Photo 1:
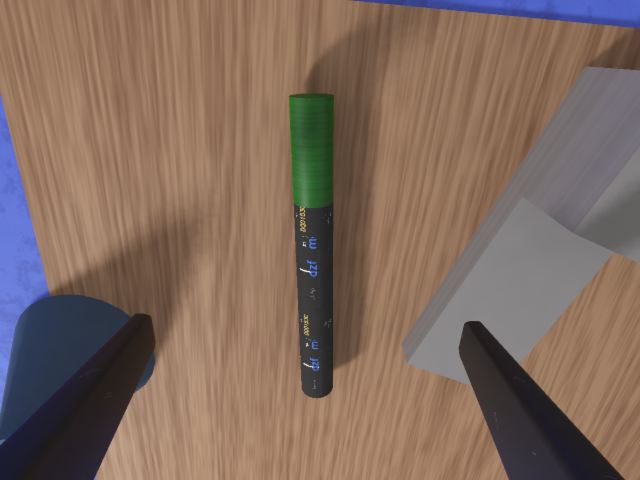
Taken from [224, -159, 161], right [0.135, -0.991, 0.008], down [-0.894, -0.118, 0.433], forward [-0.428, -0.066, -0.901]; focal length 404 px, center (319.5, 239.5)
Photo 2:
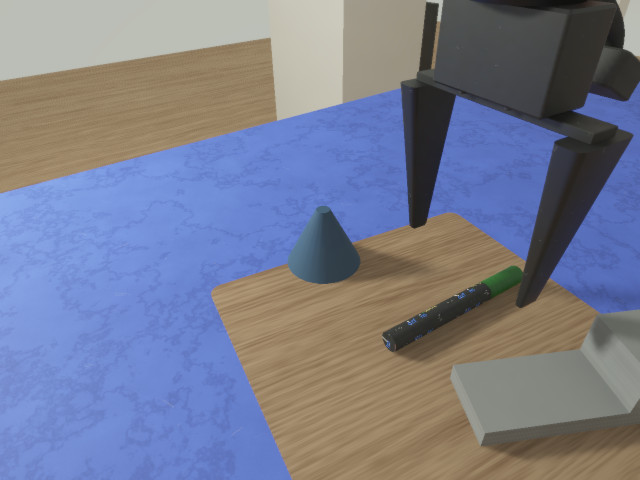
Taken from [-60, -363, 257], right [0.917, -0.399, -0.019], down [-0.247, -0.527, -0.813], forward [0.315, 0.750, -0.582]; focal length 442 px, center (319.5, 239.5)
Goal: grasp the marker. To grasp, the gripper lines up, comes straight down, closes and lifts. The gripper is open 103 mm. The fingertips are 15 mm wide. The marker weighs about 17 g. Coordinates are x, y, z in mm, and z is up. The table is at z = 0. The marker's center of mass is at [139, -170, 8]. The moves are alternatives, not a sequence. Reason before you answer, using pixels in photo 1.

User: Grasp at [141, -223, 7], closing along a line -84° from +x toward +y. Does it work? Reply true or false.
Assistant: Open fingertips: [319, 270] and [550, 276]
Their height above the table: 7 mm
Way in: a finger hits the marker at [314, 267].
Answer: false

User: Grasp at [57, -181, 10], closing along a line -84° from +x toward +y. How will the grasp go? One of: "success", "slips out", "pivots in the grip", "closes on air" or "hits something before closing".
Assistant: Open fingertips: [215, 404] and [415, 408]
Their height above the table: 10 mm
Way in: clear.
Between the pads: nothing. They close 4 mm to the side of it.
Answer: closes on air
